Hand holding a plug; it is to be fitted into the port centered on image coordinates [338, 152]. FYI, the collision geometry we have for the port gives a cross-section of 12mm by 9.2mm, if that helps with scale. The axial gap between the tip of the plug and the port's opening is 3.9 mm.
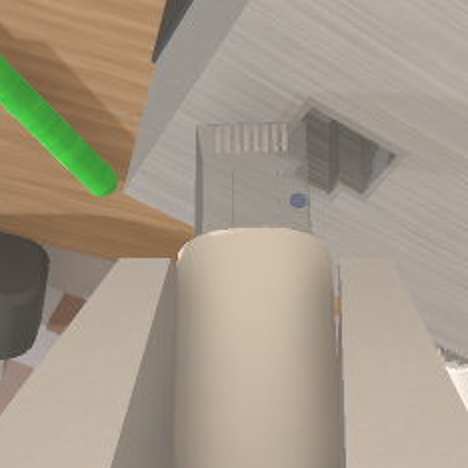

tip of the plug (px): x=252, y=140
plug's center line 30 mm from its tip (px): x=257, y=397
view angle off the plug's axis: 53.4°
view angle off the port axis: 35.8°
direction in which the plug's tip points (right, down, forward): [-0.05, -0.89, 0.45]
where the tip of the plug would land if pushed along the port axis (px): x=254, y=119
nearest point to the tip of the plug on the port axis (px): x=338, y=172
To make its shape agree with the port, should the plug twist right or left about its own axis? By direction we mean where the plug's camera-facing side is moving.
right
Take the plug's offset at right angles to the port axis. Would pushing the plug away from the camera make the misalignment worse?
No
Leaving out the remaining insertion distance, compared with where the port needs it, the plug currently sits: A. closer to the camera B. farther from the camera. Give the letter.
A
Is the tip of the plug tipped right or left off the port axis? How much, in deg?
left, 3.6°
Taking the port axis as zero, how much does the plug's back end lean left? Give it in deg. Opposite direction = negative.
-3.6
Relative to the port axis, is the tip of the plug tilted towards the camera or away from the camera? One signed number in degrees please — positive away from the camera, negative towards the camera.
-18.2
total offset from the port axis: 10.4 mm
